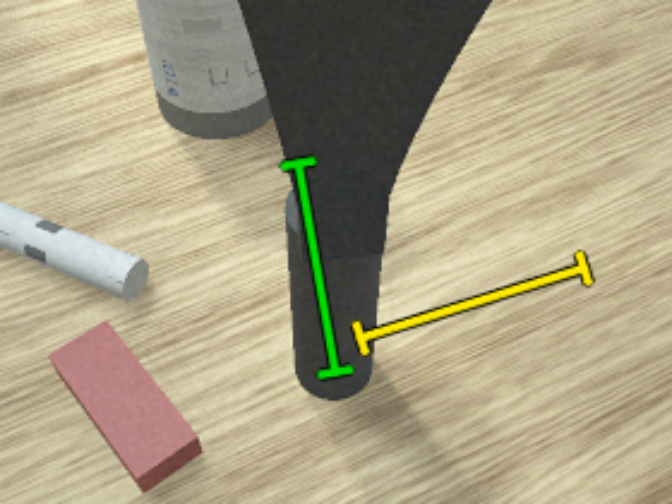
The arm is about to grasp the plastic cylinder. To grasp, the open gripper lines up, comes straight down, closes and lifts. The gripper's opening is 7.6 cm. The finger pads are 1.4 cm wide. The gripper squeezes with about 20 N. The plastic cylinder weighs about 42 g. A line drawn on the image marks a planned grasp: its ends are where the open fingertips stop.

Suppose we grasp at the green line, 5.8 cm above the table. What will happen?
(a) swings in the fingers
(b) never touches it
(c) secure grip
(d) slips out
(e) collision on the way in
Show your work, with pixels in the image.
Open fingertips: (298, 163) and (335, 372)
Way in: clear.
The fingers overlap it by 2.5 cm from their tips.
Width at the pads: 2.6 cm
Once gripped, the pads press on it head-on.
Weight: about 42 g
Center of mass: (334, 296), 0.6 cm horizontally from the middle of where it's gripped
The pads can hold that.
Answer: c
